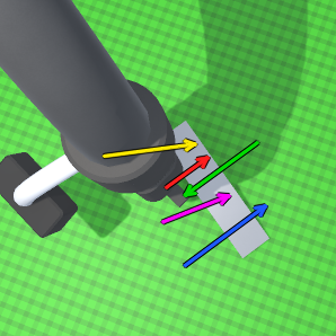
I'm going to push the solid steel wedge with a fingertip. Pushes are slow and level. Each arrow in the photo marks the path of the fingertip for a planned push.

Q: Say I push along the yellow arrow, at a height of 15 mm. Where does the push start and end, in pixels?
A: From [104, 156] to [194, 144]

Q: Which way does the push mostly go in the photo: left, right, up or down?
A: right

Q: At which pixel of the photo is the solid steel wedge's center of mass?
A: [203, 174]

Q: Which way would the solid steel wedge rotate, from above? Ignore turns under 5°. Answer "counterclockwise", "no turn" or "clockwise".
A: clockwise
